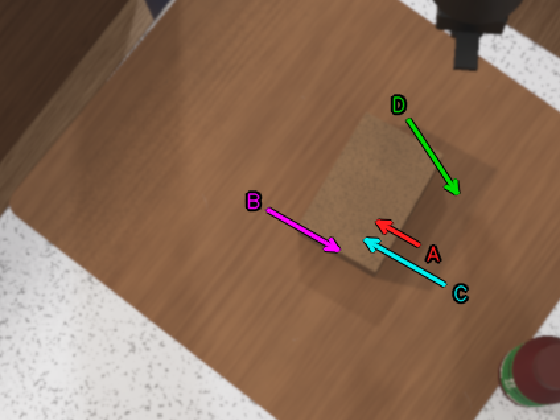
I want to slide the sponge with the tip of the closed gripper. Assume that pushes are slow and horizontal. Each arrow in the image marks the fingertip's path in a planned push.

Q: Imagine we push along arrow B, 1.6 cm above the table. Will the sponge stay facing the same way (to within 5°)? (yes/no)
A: no
